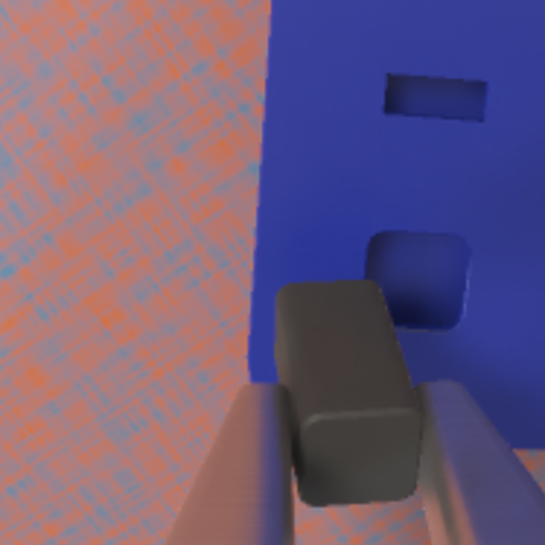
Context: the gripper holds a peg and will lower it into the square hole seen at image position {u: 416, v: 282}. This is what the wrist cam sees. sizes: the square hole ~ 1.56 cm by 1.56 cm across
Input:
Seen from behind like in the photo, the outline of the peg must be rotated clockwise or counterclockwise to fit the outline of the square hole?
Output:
clockwise
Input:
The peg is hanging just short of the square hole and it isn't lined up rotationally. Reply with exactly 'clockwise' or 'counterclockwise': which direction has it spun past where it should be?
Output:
counterclockwise
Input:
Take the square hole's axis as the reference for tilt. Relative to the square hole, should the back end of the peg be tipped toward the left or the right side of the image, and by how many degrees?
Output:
Toward the left side, 6 degrees
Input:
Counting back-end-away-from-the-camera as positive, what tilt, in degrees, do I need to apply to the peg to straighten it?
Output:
-12 degrees
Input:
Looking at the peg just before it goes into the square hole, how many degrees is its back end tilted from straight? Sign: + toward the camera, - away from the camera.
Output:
-12°
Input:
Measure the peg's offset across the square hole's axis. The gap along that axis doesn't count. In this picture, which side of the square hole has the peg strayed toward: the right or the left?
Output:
It has strayed toward the left.
